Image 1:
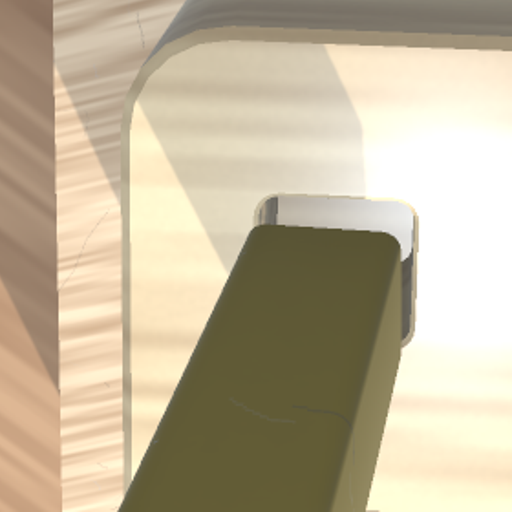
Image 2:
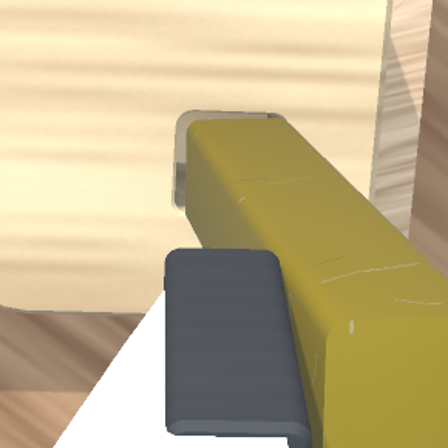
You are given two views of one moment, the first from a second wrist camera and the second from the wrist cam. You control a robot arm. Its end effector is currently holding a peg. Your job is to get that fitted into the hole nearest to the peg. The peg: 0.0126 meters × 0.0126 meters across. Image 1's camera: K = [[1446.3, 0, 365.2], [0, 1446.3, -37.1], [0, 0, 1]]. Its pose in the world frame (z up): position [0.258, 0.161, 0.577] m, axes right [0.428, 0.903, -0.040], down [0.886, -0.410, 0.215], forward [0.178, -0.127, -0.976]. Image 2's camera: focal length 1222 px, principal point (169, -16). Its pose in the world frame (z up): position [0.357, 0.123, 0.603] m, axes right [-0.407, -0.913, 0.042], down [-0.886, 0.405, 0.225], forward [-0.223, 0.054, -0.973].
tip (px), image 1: (324, 297)
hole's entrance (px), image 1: (334, 273)
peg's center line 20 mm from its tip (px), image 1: (273, 447)
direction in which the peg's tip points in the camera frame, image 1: [0.15, -0.30, 0.94]
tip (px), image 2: (238, 170)
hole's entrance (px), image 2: (230, 165)
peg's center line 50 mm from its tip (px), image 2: (371, 350)
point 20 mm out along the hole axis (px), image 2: (247, 235)
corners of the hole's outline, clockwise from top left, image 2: (179, 112), (287, 116), (279, 217), (173, 213)
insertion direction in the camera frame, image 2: [-0.04, -0.23, 0.97]
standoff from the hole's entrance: 3.3 mm
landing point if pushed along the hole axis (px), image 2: (235, 160)
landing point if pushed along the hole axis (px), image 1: (327, 279)
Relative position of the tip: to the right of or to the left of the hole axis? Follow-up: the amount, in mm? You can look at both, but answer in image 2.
right, 0.8 mm
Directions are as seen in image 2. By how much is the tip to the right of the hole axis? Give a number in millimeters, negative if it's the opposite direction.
0.8
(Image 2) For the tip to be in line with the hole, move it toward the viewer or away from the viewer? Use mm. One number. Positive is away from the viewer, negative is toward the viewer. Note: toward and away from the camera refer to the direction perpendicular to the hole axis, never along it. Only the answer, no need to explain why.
0.4
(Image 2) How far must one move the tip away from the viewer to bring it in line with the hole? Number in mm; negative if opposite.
0.4
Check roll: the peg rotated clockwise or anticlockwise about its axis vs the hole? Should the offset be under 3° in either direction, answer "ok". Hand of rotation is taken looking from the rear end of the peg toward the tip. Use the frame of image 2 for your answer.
ok
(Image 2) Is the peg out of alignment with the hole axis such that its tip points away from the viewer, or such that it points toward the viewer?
away
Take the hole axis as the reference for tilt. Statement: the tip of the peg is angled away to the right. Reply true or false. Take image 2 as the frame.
false
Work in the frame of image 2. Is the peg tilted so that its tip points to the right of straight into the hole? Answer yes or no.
no
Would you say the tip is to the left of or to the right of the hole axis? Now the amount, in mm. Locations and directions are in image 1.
left, 0.5 mm
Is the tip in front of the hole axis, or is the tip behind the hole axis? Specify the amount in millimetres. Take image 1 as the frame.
behind, 0.7 mm
